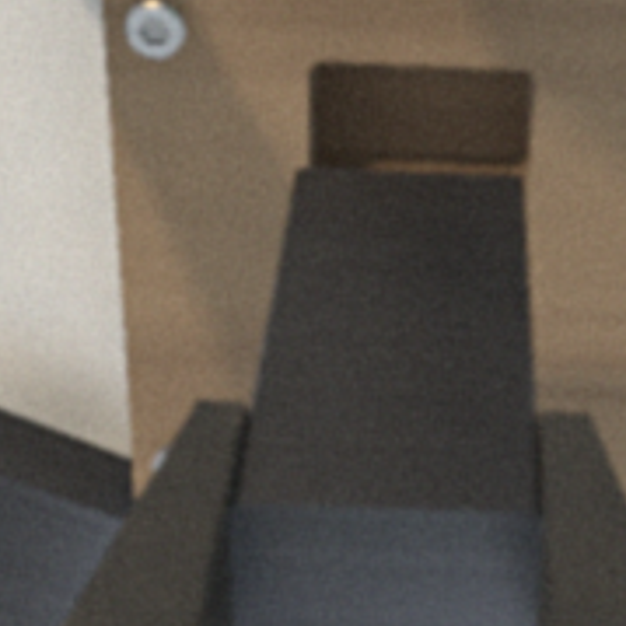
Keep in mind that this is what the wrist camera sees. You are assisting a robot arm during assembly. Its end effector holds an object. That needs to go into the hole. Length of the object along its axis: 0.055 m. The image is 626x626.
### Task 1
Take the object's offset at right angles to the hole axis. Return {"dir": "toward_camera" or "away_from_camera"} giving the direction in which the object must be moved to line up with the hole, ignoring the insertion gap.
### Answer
{"dir": "toward_camera"}

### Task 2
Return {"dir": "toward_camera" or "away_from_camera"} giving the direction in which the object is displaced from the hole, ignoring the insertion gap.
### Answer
{"dir": "away_from_camera"}
